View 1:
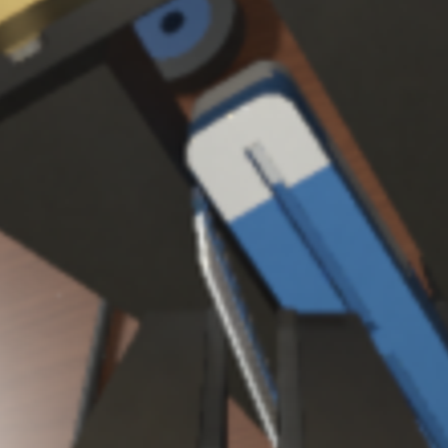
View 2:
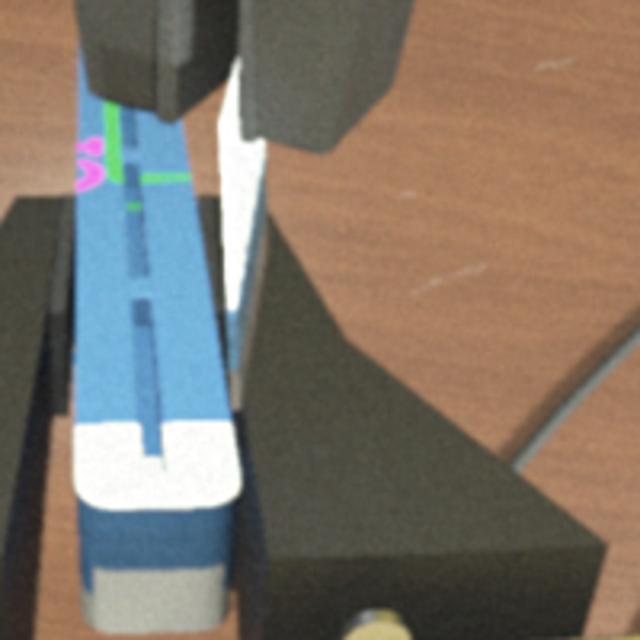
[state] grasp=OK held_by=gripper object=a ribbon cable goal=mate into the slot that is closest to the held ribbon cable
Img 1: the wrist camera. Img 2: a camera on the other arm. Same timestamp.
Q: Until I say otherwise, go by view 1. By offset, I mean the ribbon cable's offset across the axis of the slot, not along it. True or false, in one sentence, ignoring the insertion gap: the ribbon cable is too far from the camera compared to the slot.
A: True, it is too far from the camera.

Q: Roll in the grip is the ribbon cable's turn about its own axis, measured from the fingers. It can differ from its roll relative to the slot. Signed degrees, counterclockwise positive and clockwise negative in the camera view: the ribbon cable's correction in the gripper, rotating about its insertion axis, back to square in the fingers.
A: -20°

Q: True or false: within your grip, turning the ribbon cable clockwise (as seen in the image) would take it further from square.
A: False

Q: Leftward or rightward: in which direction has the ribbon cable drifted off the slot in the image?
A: Leftward

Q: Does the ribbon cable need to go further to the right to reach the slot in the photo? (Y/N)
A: Y

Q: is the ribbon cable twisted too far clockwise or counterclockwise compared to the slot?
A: clockwise

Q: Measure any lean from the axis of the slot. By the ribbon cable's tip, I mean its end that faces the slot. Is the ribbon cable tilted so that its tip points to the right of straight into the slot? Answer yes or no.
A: no

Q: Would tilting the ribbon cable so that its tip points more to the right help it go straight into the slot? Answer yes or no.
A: yes

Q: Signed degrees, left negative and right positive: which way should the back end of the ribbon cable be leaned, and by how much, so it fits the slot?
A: -4°

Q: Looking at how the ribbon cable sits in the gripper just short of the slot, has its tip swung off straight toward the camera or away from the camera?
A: Its tip has swung 2° away from the camera.

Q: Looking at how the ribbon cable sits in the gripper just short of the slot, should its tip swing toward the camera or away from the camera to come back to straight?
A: Its tip should swing 2° toward the camera.

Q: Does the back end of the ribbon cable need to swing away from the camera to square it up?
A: Yes
